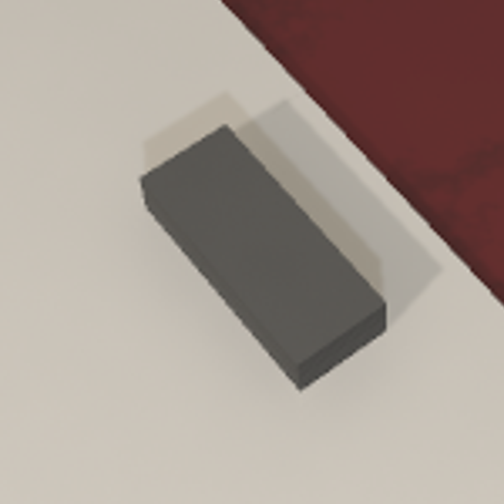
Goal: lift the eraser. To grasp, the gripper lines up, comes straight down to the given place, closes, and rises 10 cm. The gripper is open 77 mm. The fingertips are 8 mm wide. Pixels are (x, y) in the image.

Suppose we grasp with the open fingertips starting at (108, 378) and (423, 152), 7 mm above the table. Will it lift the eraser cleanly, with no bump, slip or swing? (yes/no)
yes
